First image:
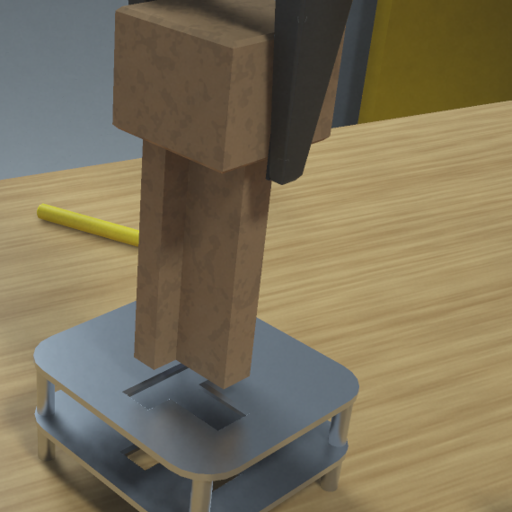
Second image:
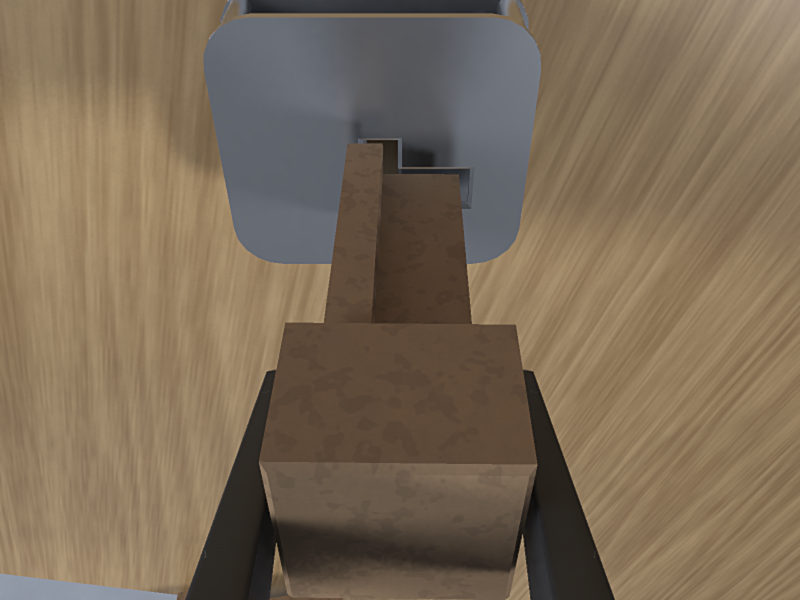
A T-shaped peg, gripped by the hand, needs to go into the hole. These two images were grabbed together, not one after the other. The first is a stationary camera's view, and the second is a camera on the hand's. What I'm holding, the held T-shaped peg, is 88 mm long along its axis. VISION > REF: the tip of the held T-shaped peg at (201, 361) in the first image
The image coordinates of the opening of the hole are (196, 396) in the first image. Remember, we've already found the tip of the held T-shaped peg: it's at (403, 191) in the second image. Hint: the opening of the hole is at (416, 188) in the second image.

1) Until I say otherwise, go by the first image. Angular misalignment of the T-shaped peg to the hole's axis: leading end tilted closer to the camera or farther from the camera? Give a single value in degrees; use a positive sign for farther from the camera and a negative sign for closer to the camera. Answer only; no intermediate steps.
-1

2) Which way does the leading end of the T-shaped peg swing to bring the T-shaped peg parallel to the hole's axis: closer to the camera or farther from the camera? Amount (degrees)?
1 degree farther

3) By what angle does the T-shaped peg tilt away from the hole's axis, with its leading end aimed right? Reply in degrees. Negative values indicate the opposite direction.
0

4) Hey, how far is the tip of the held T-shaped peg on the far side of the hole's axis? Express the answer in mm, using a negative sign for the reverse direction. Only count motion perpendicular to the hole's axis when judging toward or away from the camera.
5.1

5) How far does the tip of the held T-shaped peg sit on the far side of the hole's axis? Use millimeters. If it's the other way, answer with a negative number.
5.1
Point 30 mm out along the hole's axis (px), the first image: (205, 295)
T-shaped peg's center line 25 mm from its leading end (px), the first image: (209, 275)
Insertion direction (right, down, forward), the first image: [-0.04, 0.85, 0.53]
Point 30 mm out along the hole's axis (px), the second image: (418, 268)
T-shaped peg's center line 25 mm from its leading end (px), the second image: (402, 260)
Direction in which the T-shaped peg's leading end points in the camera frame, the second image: [0.01, -0.67, 0.75]
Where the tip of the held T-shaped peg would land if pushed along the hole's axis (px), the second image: (403, 173)
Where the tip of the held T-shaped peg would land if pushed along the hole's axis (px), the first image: (199, 385)
